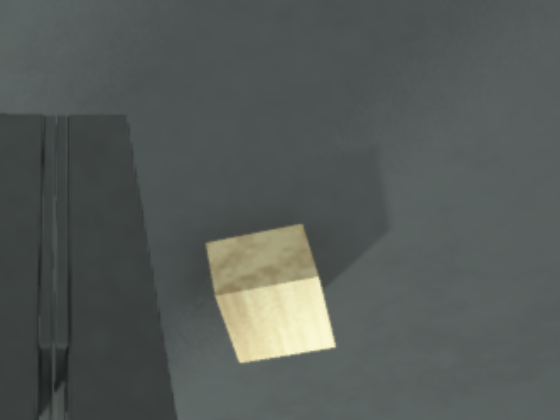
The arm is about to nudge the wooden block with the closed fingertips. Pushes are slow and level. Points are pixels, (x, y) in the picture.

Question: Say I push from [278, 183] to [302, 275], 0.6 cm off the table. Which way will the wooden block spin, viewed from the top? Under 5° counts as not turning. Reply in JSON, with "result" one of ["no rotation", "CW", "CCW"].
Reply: {"result": "CW"}
